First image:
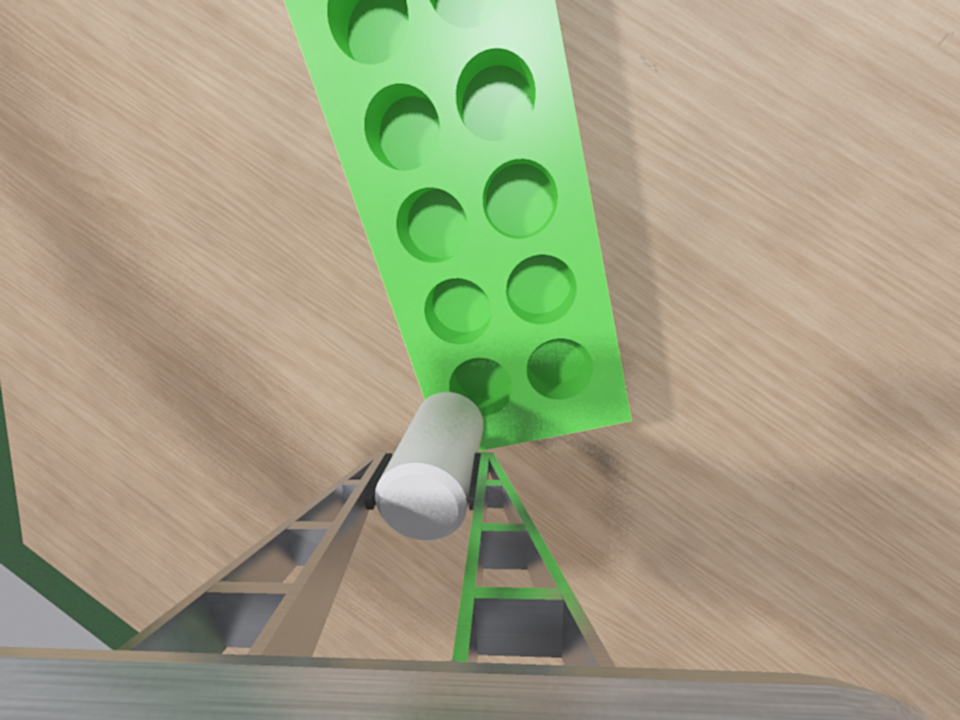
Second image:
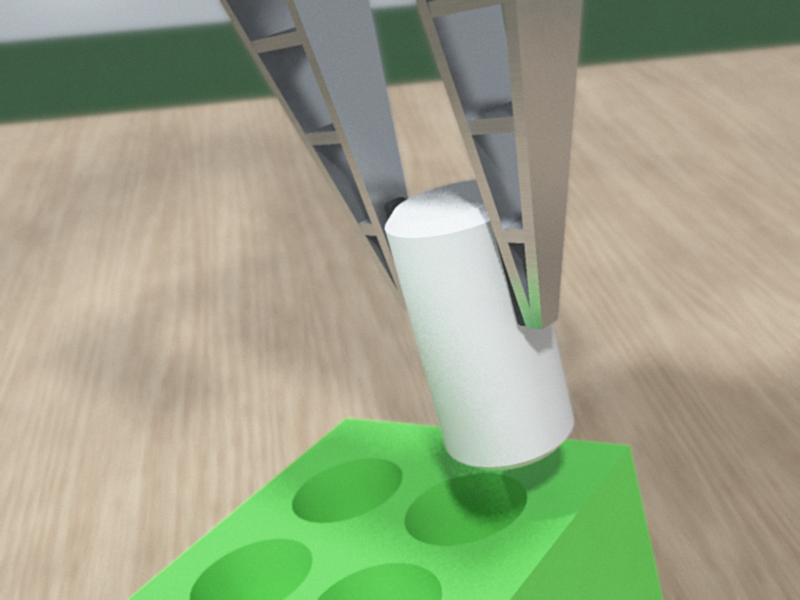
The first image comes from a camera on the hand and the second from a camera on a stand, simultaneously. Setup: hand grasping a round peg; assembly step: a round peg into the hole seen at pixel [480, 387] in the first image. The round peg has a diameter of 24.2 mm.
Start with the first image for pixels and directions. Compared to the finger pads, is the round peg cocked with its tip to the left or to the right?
Right

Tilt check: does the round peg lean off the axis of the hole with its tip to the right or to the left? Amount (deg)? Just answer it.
Right, 1.1°

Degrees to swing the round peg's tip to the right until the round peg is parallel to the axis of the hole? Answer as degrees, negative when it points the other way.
-1.1

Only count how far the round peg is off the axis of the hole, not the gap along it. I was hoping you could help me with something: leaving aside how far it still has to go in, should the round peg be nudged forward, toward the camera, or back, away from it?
forward

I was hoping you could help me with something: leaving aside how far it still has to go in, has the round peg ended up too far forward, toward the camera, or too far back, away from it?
back
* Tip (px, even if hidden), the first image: (450, 420)
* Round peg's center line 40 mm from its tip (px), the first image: (425, 489)
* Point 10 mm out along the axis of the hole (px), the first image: (478, 398)
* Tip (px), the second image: (511, 439)
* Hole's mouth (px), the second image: (465, 507)
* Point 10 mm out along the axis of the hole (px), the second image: (452, 463)
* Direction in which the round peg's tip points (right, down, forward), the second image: [0.25, 0.90, 0.35]
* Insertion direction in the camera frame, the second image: [0.26, 0.91, 0.33]
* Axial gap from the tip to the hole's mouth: 14 mm
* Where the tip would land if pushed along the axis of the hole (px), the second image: (527, 501)
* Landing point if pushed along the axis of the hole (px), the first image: (455, 404)
